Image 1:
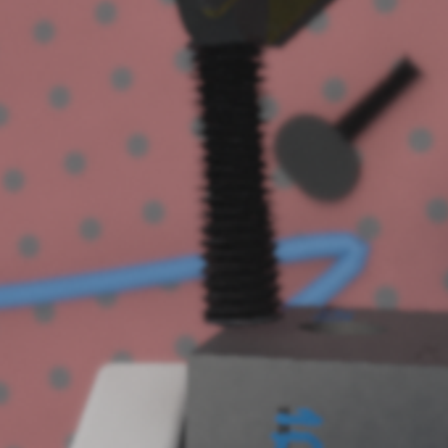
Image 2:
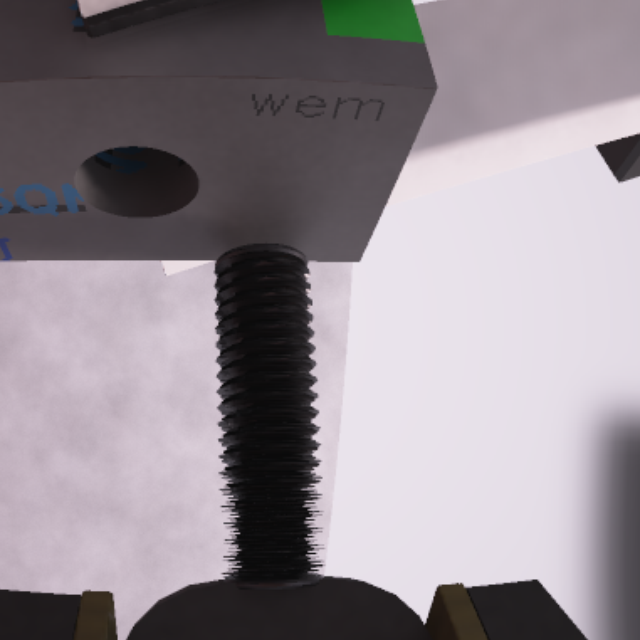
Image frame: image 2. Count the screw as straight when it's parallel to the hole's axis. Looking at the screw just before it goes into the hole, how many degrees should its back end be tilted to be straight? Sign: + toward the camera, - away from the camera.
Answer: +5°
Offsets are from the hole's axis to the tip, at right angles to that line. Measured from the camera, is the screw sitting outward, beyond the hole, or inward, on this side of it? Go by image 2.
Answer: Outward
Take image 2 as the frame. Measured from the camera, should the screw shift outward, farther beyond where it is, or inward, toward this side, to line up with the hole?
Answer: Inward
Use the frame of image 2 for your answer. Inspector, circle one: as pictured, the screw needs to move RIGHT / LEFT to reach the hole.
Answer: Left
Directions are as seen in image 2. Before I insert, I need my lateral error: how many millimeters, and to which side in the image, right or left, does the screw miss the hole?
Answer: 9.6 mm, right
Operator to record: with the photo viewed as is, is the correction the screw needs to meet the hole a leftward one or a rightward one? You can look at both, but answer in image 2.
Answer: Leftward
